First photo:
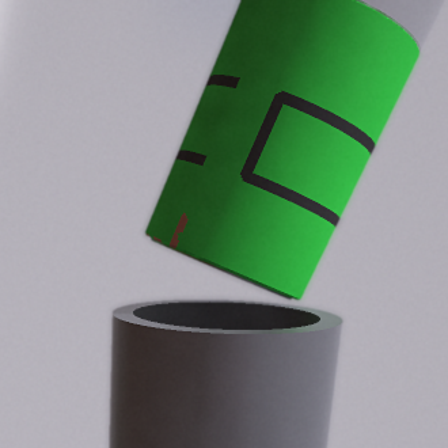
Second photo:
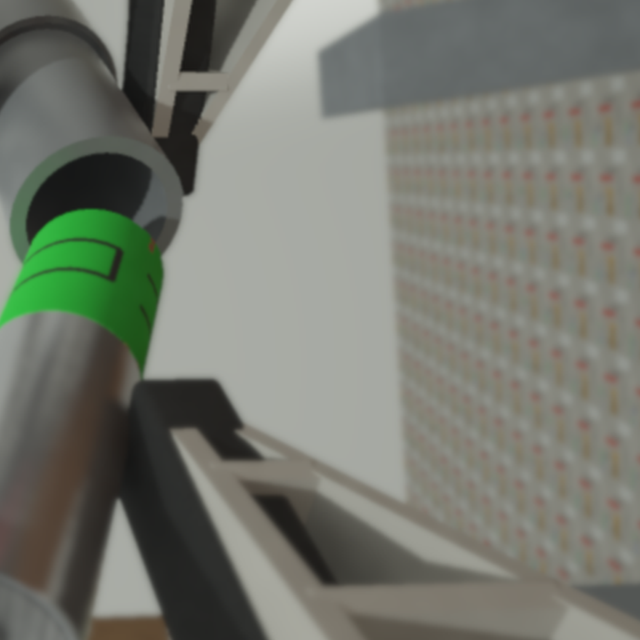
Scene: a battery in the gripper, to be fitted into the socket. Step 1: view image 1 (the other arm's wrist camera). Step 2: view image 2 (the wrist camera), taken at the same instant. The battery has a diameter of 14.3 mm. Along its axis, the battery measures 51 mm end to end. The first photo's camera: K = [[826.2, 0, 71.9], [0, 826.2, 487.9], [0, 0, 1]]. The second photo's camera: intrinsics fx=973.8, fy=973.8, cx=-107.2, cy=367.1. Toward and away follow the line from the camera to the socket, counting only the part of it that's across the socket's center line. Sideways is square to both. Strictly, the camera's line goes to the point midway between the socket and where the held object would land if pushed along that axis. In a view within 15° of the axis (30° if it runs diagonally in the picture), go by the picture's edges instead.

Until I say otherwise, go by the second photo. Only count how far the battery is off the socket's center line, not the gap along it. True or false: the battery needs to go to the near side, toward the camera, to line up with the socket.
True
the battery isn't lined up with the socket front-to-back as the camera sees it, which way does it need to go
forward, toward the camera
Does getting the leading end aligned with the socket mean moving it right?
Yes
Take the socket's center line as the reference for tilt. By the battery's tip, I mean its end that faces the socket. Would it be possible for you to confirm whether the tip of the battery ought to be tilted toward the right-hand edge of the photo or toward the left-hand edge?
It ought to be tilted toward the left-hand edge.
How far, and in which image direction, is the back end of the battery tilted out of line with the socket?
19° to the left
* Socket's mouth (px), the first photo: (225, 314)
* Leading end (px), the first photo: (220, 270)
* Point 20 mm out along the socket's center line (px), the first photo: (245, 34)
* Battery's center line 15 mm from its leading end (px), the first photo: (302, 88)
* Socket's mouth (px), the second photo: (96, 218)
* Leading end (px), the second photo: (94, 269)
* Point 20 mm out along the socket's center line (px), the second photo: (146, 324)
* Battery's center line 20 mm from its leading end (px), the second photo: (58, 379)
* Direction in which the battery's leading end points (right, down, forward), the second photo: [0.32, -0.57, 0.76]
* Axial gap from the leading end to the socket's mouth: 3.0 mm
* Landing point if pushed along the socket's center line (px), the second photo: (88, 255)
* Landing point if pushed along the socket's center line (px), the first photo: (217, 306)
